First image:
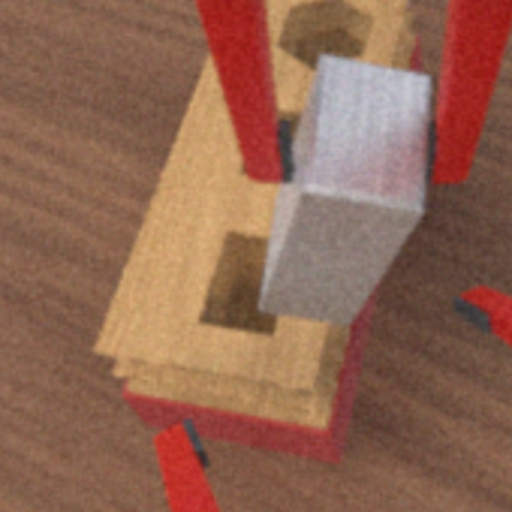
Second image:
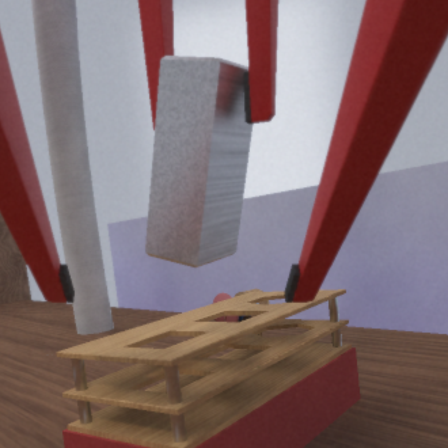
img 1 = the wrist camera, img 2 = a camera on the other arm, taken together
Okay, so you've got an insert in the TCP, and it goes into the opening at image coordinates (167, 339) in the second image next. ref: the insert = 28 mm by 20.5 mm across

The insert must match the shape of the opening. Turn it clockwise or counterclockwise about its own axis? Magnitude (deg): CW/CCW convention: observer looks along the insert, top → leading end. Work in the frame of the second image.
clockwise, 7°
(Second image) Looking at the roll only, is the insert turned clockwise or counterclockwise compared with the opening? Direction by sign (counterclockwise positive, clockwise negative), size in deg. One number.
7
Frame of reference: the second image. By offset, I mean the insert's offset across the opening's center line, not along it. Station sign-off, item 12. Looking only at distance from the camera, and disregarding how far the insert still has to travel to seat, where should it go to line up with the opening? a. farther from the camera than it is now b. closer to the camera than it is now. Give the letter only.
a
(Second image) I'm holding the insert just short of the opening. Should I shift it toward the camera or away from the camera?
I should shift it away from the camera.
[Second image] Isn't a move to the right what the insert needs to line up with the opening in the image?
No
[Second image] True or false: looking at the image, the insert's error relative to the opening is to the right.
True
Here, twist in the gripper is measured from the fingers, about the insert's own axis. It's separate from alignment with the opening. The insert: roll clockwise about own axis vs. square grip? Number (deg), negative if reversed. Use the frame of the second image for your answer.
5
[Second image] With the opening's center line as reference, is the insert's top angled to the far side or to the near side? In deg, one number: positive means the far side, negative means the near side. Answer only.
-12
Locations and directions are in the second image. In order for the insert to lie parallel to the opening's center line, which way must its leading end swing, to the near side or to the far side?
near side
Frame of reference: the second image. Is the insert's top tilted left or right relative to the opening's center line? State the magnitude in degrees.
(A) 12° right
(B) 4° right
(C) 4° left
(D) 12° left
A
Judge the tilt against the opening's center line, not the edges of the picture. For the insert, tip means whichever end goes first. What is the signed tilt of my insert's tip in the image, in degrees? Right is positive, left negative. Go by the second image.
-12°
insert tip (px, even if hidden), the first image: (310, 263)
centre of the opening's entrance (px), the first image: (249, 281)
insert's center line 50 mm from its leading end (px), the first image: (355, 162)
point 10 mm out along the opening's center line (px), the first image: (242, 264)
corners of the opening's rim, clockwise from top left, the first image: (227, 230), (299, 240), (273, 336), (197, 323)
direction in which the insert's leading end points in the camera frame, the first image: [-0.21, 0.48, 0.85]
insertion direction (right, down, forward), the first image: [0.08, 0.57, 0.82]
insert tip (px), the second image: (191, 255)
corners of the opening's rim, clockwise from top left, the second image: (122, 346), (169, 330), (210, 331), (163, 349)
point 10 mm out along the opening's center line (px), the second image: (163, 314)
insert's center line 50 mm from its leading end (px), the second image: (207, 105)
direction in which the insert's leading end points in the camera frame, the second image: [-0.10, 0.95, 0.29]
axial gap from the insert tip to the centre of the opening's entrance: 32.1 mm
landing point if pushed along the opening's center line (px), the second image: (202, 345)
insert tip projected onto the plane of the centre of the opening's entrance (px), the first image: (325, 319)
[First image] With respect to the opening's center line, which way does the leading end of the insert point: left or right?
left
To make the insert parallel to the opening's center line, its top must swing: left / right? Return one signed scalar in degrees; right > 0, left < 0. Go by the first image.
-14
